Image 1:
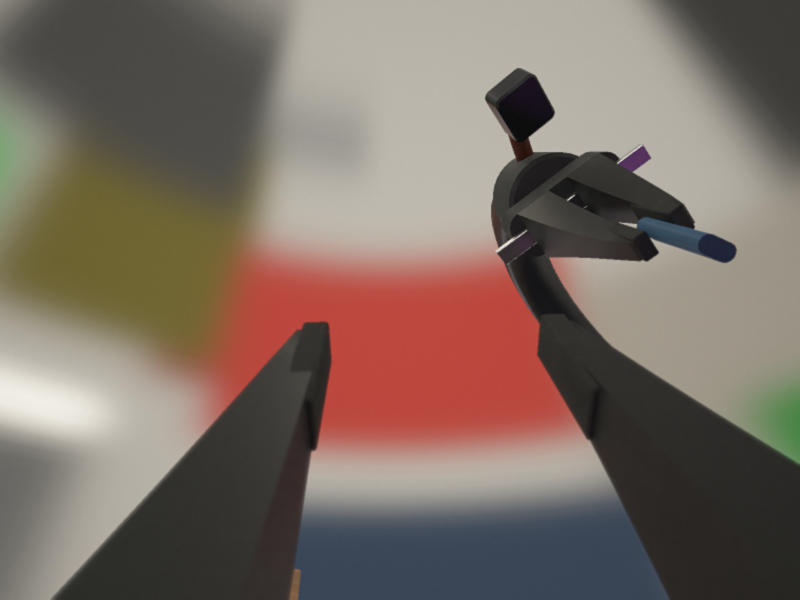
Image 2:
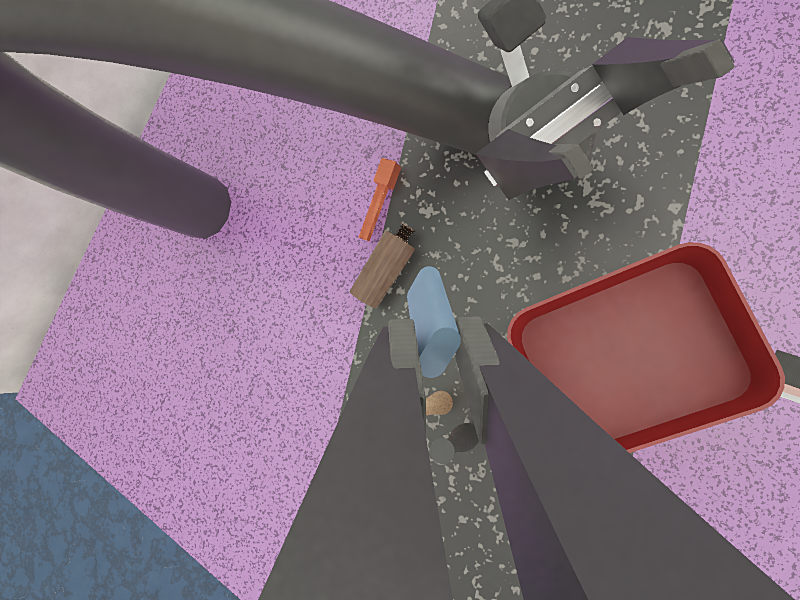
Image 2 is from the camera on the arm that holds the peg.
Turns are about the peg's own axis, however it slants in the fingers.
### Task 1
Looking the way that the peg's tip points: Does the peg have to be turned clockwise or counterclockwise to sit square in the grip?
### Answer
counterclockwise

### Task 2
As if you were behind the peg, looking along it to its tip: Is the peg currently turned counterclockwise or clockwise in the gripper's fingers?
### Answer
clockwise

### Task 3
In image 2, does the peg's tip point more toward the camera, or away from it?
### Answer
away

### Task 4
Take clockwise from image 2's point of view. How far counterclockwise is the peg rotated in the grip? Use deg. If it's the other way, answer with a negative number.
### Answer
-29

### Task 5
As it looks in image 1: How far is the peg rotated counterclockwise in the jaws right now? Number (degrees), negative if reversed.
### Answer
29

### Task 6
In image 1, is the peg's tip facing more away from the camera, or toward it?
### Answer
toward
